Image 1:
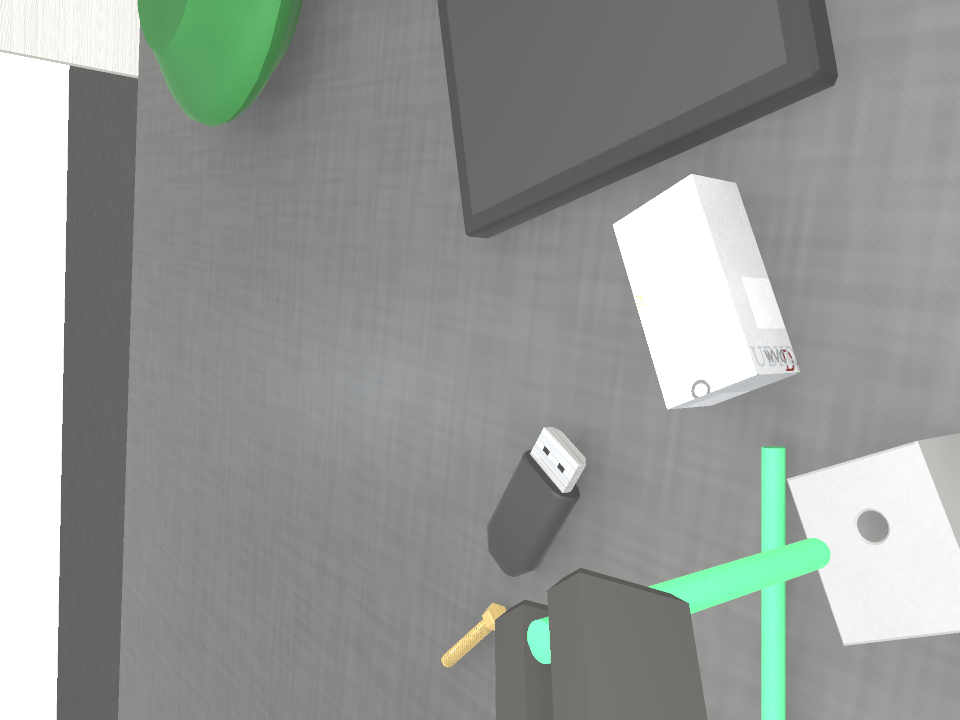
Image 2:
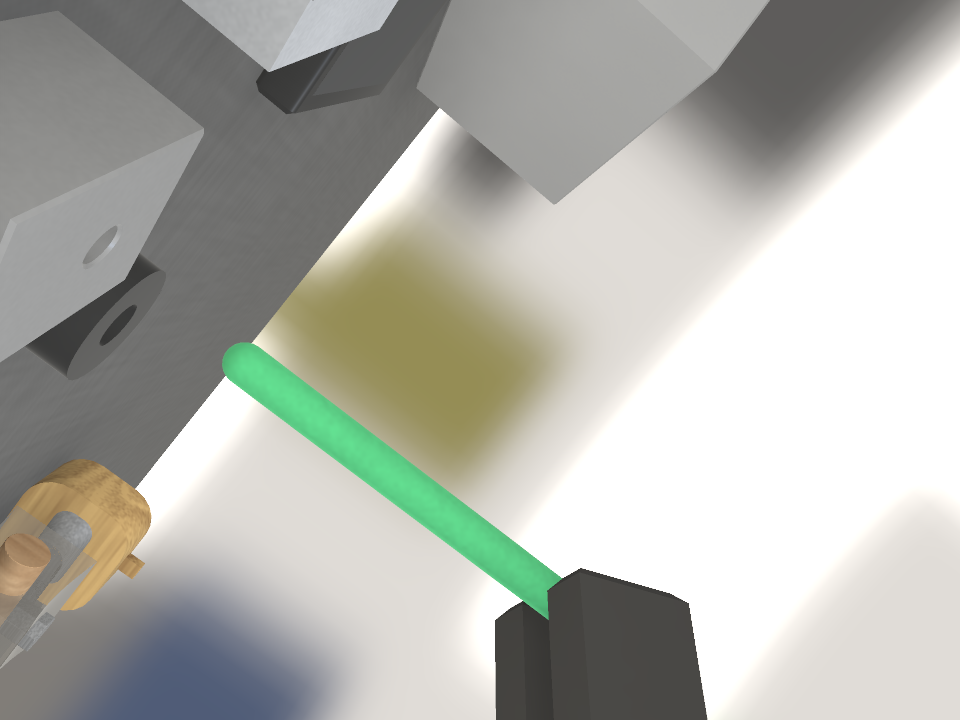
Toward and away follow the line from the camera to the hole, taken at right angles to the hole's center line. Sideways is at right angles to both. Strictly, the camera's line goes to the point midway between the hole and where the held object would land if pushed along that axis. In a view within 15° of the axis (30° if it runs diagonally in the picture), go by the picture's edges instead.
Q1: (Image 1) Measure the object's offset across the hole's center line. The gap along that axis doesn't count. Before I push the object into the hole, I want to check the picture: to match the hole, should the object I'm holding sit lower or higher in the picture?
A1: higher

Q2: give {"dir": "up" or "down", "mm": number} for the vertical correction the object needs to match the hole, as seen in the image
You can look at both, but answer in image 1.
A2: {"dir": "up", "mm": 1.2}

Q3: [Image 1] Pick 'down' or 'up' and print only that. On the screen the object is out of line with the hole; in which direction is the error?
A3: down
